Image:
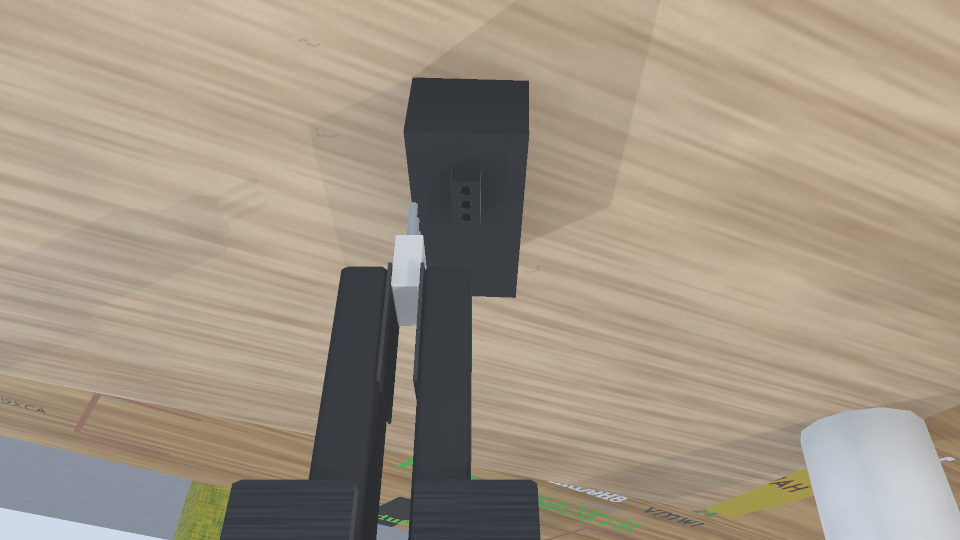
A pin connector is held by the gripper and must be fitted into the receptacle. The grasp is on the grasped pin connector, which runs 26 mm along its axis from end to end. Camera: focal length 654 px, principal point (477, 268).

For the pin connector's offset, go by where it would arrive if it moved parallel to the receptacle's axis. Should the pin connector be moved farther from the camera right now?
Yes
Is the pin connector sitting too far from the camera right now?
No
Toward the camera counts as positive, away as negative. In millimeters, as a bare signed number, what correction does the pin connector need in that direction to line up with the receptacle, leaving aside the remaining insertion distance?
-4.7
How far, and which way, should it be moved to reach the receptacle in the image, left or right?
12.2 mm right
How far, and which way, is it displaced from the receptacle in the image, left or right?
12.2 mm left
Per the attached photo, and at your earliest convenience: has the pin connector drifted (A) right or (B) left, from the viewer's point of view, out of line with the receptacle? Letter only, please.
B
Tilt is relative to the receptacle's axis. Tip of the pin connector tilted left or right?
Left
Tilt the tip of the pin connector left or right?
Right
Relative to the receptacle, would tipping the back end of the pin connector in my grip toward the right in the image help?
No
